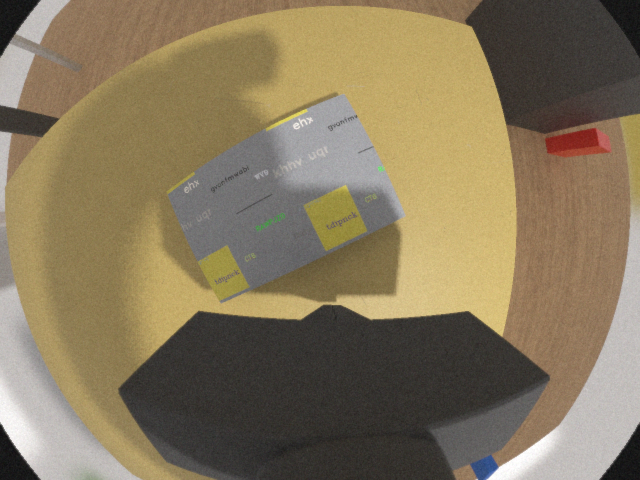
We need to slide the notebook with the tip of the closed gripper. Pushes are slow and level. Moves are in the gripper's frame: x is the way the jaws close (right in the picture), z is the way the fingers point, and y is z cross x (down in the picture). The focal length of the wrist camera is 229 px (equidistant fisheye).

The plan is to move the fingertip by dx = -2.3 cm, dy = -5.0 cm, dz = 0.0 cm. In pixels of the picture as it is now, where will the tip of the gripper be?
(297, 234)

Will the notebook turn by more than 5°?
No.

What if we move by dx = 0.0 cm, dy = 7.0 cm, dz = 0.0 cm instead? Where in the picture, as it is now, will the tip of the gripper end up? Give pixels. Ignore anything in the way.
(328, 381)

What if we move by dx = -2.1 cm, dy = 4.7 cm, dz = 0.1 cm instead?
(301, 358)
